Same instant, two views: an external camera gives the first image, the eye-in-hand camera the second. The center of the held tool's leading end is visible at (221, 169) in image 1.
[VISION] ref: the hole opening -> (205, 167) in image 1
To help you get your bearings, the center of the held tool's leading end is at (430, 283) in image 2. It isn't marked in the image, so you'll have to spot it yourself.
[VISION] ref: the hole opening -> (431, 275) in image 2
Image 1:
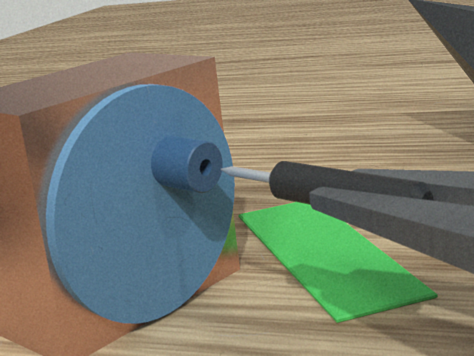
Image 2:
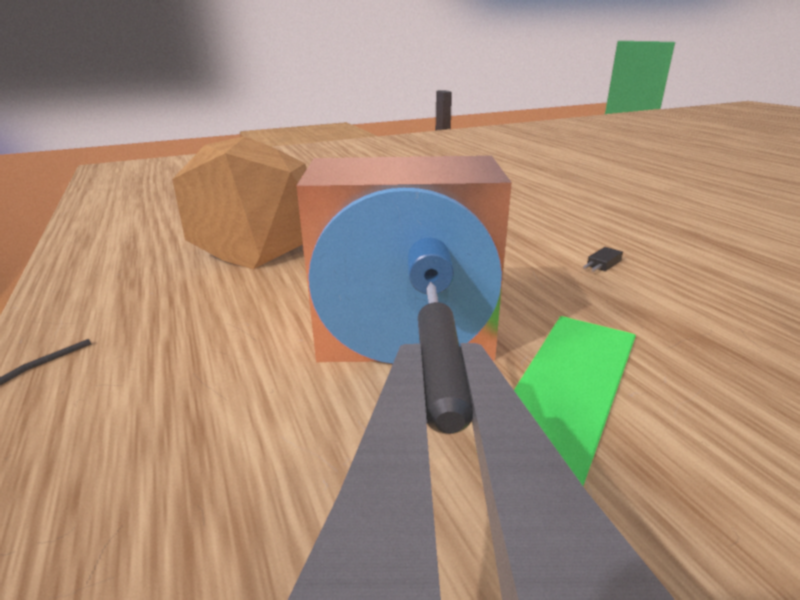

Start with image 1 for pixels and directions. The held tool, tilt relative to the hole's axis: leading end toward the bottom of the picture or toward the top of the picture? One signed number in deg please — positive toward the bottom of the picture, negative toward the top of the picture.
0.1
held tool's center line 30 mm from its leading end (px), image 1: (305, 183)
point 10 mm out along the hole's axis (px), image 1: (231, 171)
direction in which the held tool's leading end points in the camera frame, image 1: [-0.74, -0.13, 0.66]
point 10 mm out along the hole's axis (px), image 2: (433, 288)
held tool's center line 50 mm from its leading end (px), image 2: (443, 378)
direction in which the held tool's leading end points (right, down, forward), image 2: [0.00, -0.48, 0.88]
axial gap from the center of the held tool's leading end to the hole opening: 6.8 mm
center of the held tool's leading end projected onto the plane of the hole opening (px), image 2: (429, 273)
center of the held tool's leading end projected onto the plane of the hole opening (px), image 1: (203, 166)
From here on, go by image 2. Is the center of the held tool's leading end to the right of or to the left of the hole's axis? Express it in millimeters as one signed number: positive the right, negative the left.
-0.6
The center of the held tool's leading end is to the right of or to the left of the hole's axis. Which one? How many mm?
left, 0.6 mm
